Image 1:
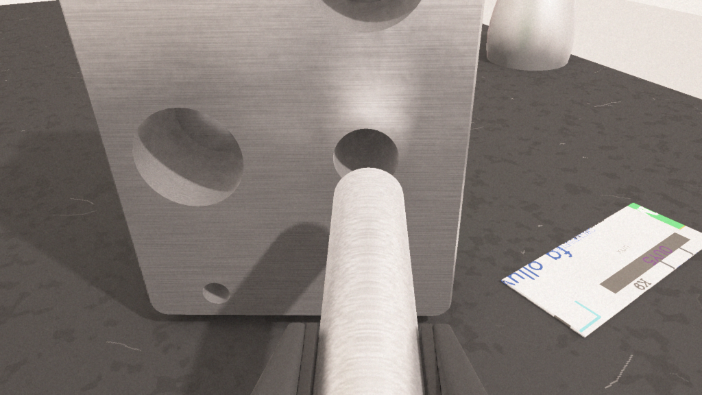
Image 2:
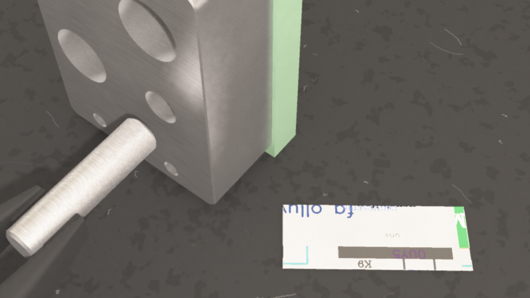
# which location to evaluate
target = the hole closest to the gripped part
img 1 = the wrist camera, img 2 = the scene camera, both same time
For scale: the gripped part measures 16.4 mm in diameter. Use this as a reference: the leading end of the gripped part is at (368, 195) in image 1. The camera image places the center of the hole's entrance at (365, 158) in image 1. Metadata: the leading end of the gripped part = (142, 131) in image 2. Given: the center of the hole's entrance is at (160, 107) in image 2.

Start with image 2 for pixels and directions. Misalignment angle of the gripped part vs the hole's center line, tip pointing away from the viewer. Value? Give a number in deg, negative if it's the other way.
-1
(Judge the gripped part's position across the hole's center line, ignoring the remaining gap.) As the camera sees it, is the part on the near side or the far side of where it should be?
the far side
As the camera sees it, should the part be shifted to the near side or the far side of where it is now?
the near side
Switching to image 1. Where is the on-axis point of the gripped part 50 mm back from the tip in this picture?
(368, 368)
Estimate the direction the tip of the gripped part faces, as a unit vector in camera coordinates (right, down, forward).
[0.03, -0.53, 0.84]
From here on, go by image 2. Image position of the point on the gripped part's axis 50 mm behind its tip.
(53, 216)
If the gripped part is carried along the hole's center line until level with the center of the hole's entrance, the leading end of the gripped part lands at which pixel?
(162, 113)
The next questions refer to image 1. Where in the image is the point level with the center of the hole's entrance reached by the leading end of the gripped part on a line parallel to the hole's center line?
(368, 171)
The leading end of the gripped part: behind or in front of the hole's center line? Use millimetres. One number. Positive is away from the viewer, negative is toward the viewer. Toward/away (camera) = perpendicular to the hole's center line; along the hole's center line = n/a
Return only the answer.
3.6
